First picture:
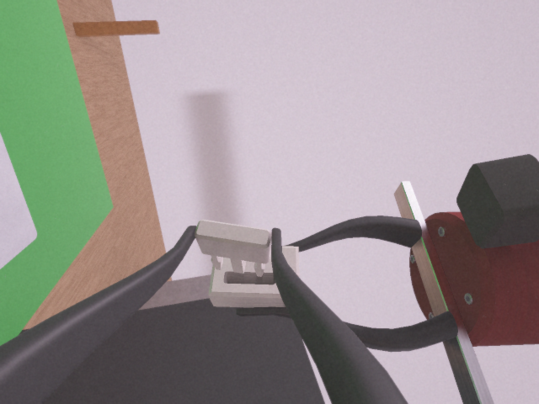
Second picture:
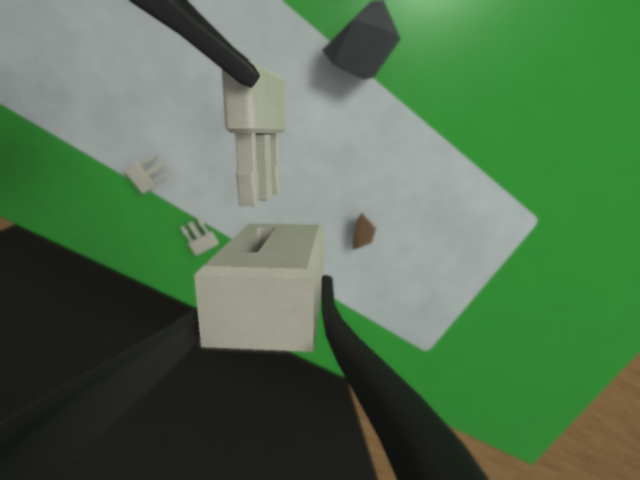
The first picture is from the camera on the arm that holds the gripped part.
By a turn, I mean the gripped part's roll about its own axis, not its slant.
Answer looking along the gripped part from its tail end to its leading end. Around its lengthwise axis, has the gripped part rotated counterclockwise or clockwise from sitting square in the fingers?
Clockwise
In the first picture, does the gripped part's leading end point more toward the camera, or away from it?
Away
